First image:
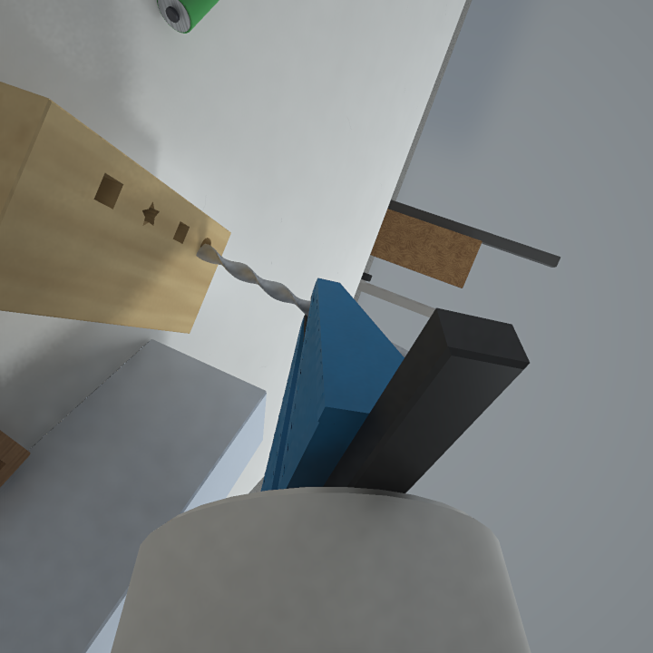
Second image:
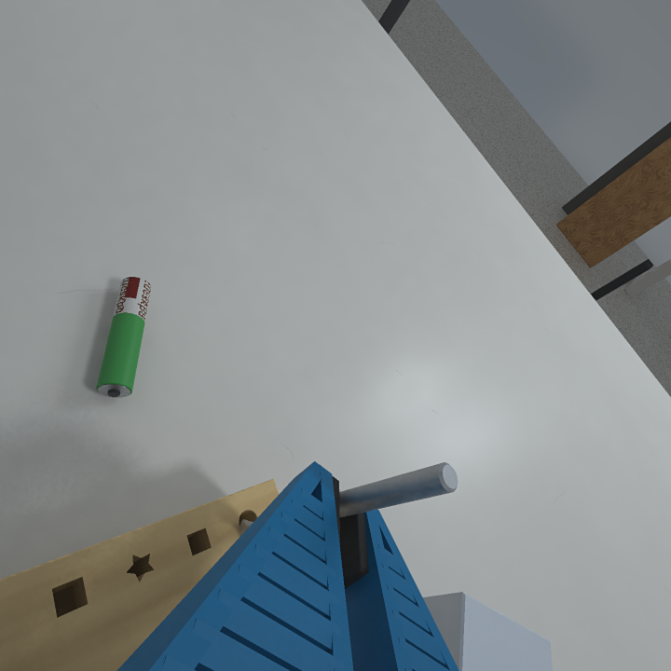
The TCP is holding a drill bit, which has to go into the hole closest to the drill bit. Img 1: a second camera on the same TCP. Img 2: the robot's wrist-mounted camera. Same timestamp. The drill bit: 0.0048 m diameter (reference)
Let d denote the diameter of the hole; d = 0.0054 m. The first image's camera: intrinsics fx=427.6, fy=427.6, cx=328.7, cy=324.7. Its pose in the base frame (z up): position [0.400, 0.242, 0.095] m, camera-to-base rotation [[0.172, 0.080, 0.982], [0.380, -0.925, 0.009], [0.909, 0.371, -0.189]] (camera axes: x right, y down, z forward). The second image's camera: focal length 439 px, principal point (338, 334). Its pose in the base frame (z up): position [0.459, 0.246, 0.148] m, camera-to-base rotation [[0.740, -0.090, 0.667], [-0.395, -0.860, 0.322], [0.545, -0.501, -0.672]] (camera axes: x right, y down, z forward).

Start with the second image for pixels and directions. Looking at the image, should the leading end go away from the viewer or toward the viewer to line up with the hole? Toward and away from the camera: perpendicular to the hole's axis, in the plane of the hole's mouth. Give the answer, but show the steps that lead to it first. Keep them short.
The second image: leading end at (243, 529), hole at (248, 520)
The first image: leading end at (201, 249), hole at (205, 246)
Let g be the gap along the axis, d the offset away from the second image's camera, and s the offset downward in the second image
s ≈ 1.4 mm
In the second image it looks -2.1 mm out along the axis: 0.43 g + 0.9 d - 0.01 s = -2.1
In the first image it looks -0.9 mm out along the axis: 0.87 g + 0.49 d = -0.9
Solving: g = 0.4 mm, d = -2.5 mm
Answer: away

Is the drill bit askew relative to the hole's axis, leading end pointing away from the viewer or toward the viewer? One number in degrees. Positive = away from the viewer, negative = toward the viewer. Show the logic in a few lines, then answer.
If it were straight, the drill bit would be seen about 25° from end-on
It's seen about 30° from end-on
Its tail end leans 30 - 25 = 5° away from the viewer, so its leading end points toward the viewer
Answer: -5

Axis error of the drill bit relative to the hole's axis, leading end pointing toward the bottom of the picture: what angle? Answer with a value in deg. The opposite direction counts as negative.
-6

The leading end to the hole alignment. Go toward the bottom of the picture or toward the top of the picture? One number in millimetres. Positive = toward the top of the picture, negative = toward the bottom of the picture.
+1.4
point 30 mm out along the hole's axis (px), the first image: (296, 282)
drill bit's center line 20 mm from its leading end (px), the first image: (260, 281)
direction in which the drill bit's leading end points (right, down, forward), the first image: [-0.88, -0.47, 0.11]
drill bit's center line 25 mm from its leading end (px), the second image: (297, 515)
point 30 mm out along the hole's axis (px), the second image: (302, 491)
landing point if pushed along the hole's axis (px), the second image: (242, 529)
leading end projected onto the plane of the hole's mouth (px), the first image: (200, 249)

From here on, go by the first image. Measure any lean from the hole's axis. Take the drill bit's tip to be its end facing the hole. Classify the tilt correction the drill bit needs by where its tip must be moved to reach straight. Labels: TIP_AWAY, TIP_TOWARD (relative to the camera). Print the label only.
TIP_AWAY

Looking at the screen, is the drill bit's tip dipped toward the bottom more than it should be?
No

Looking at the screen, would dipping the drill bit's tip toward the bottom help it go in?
Yes
